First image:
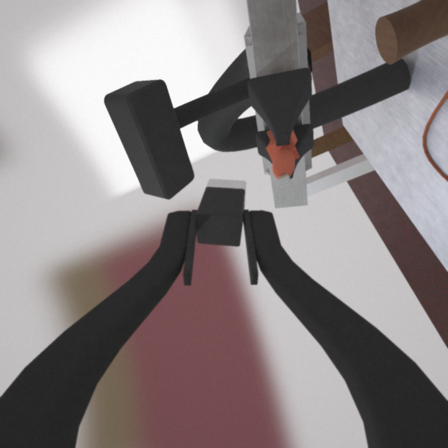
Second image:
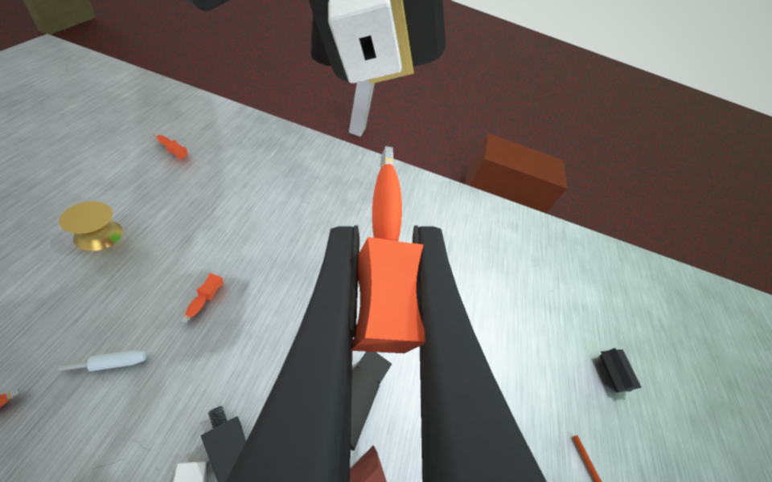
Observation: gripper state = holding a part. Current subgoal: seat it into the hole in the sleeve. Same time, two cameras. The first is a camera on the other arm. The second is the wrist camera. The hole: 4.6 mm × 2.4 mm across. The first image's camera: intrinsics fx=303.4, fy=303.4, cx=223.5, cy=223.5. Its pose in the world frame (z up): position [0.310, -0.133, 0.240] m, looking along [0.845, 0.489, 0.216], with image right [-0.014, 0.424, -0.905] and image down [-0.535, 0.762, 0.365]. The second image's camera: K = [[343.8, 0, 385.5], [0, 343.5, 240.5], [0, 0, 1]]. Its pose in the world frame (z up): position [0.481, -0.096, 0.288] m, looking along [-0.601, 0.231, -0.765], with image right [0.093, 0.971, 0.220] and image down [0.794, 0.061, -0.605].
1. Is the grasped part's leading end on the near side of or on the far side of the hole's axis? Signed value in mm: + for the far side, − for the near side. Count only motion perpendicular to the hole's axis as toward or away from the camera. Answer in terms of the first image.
-1
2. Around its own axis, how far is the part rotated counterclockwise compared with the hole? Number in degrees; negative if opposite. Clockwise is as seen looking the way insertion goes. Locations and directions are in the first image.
-29
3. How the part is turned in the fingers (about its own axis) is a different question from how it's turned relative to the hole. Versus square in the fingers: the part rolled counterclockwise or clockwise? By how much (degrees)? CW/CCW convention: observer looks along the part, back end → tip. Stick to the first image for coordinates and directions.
clockwise, 17 deg
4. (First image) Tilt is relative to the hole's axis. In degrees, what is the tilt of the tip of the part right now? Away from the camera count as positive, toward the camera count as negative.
+5°
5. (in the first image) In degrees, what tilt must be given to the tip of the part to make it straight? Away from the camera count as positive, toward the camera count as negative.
-5°
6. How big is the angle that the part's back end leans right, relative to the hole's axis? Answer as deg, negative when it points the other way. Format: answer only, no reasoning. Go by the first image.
0
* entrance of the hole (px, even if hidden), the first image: (227, 193)
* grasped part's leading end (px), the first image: (284, 184)
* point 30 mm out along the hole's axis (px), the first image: (234, 161)
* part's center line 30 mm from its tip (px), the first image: (282, 149)
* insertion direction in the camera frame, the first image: [-0.12, 0.56, -0.82]
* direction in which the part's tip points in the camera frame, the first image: [-0.13, 0.63, -0.76]
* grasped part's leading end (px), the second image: (386, 152)
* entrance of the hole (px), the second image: (367, 48)
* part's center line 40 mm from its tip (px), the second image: (386, 320)
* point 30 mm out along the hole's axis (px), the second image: (379, 167)
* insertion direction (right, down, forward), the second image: [-0.08, -0.87, 0.48]
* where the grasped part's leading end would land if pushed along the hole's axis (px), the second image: (384, 129)
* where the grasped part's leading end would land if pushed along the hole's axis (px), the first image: (285, 193)
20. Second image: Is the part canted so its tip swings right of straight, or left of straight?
Right
